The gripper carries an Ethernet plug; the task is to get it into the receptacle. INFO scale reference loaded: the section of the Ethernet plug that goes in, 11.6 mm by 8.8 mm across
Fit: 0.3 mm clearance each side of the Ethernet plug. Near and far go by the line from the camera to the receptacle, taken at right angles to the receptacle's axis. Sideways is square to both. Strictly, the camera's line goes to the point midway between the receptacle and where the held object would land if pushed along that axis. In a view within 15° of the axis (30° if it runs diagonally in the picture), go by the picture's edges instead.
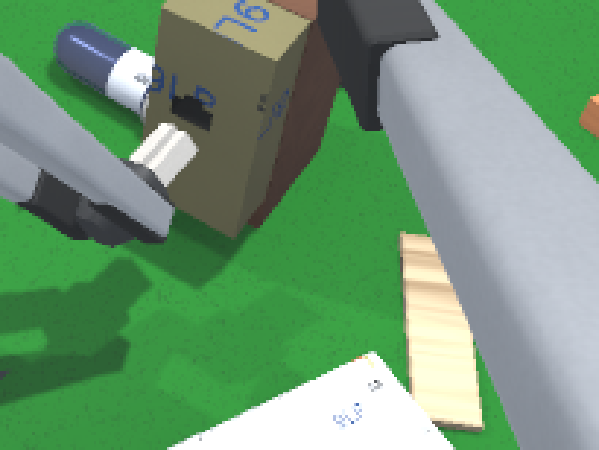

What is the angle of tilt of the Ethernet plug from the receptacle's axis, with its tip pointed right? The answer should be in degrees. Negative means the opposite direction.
0

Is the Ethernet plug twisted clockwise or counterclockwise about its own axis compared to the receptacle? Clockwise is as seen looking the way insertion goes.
counterclockwise

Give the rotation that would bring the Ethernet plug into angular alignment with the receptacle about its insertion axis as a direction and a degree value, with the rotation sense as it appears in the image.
clockwise 34 deg

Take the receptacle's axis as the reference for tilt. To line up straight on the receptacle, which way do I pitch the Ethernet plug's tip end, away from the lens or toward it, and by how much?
Away from the lens, 17°

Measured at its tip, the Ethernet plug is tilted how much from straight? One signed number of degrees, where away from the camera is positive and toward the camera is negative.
-17°

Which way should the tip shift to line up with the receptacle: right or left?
left
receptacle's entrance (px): [191, 113]
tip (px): [178, 138]
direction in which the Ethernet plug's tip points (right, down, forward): [0.65, -0.69, 0.31]
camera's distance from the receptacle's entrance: 33.5 cm
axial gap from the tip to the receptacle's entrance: 8.9 mm
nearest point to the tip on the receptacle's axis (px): [174, 132]
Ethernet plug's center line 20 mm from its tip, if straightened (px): [138, 183]
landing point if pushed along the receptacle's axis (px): [195, 118]
